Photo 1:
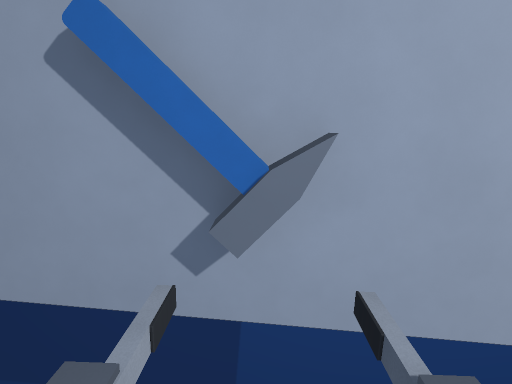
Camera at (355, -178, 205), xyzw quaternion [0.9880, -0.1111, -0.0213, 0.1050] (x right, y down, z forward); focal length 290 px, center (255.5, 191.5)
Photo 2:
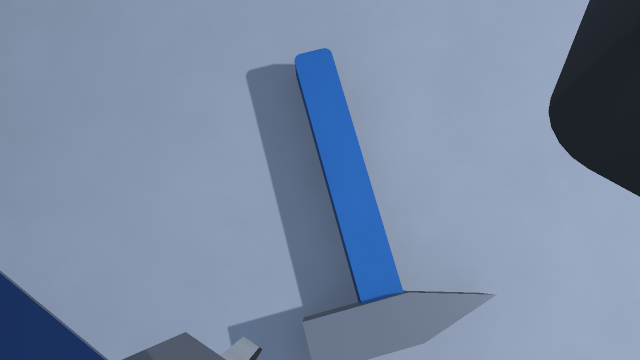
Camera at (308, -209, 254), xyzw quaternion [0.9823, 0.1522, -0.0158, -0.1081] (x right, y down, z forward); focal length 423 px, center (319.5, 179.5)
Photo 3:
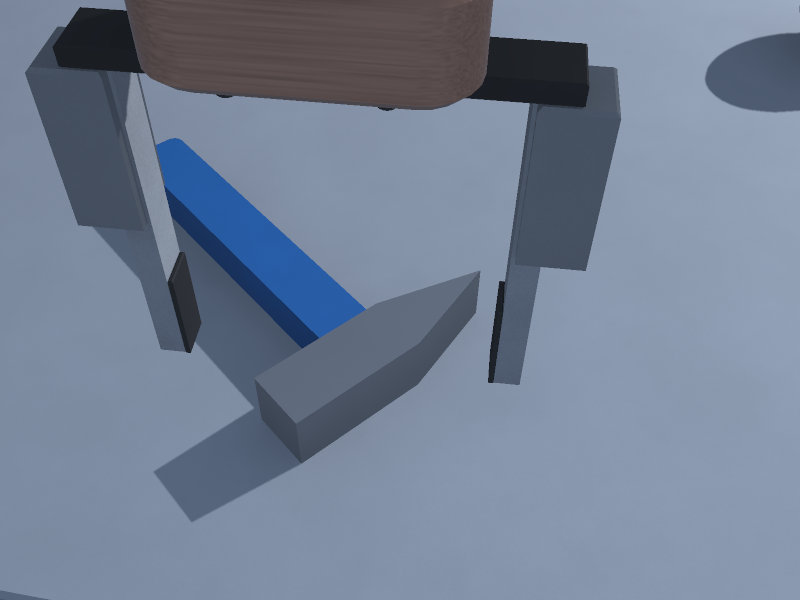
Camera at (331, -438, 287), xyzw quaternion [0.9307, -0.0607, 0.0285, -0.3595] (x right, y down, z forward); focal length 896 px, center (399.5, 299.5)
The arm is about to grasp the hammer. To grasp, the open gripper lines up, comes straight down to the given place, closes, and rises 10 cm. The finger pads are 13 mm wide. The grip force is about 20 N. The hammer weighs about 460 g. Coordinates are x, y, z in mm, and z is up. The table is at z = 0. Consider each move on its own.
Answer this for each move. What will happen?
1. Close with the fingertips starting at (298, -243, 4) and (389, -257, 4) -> It slips out as the fingers close.
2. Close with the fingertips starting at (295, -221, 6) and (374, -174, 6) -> It's held firmly, and lifts cleanly.
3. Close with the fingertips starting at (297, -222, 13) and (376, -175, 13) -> It's held firmly, and lifts cleanly.
